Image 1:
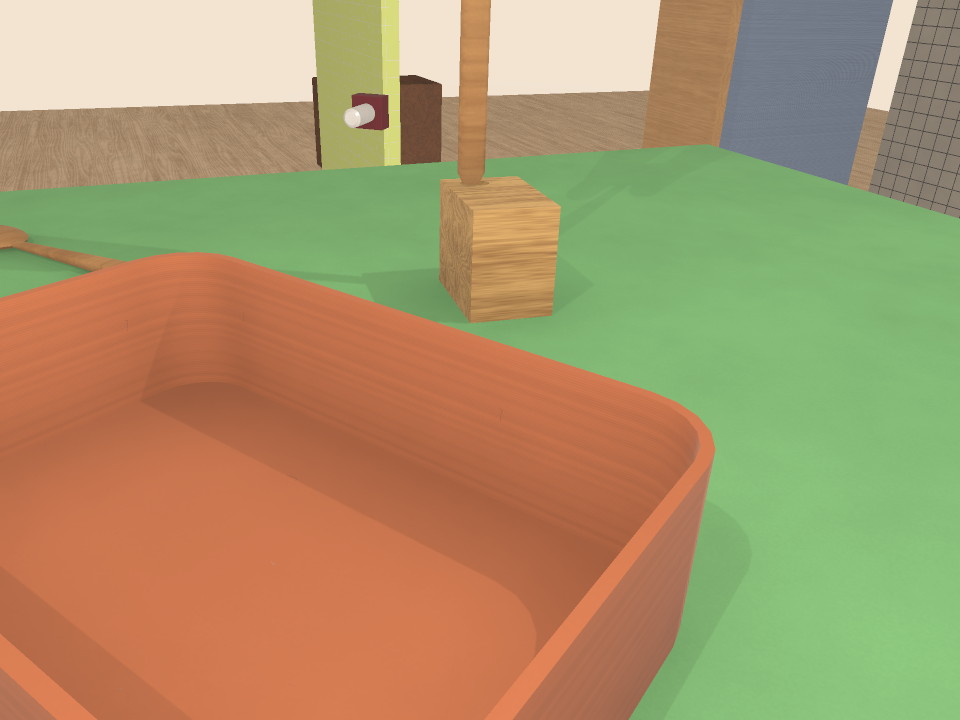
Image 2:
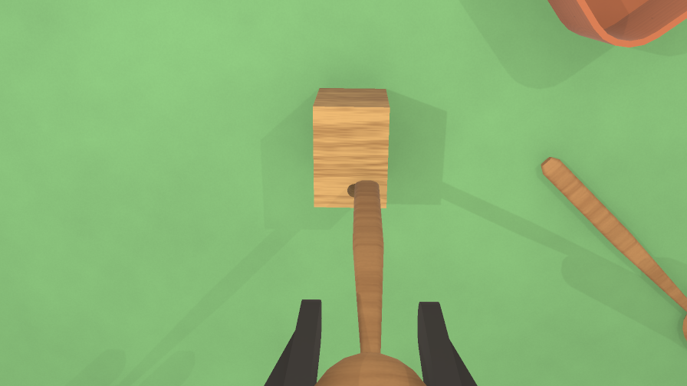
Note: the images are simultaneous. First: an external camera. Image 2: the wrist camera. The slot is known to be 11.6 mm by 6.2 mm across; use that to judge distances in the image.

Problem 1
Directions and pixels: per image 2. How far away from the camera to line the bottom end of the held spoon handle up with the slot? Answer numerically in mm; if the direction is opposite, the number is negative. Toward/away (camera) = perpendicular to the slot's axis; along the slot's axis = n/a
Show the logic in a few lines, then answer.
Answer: Image 2: leading end at (366, 183), slot at (360, 190)
Image 1: leading end at (470, 183), slot at (474, 183)
Let g be the gap along the axis, d the offset away from image 2's camera, and s the offset to the right in image 2
s ≈ 2.7 mm
In image 2 it looks -3.1 mm out along the axis: 0.35 g + 0.94 d - 0.01 s = -3.1
In image 1 it looks -0.1 mm out along the axis: 0.97 g + 0.23 d - 0.08 s = -0.1
Solving: g = 1.0 mm, d = -3.6 mm
Answer: 3.6
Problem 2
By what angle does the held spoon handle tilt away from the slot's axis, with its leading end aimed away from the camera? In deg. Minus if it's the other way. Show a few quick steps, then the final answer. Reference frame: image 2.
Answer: If it were straight, the held spoon handle would be seen about 20° from end-on
It's seen about 20° from end-on
Its back end leans 20 - 20 = 0°
Answer: 0
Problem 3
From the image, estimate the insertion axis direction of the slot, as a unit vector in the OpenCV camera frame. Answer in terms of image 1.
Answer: [-0.03, 0.89, 0.45]
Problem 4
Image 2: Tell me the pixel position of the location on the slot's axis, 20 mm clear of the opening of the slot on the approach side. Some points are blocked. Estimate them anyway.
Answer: (360, 207)
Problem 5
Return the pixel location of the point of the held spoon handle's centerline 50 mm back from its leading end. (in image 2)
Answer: (367, 231)
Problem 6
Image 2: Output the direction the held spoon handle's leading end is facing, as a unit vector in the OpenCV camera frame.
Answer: [0.02, -0.35, 0.94]
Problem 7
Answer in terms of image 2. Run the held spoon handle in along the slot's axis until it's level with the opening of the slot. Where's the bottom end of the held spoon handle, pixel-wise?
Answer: (366, 182)
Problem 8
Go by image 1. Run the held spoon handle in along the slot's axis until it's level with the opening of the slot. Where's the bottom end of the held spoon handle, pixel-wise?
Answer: (470, 185)
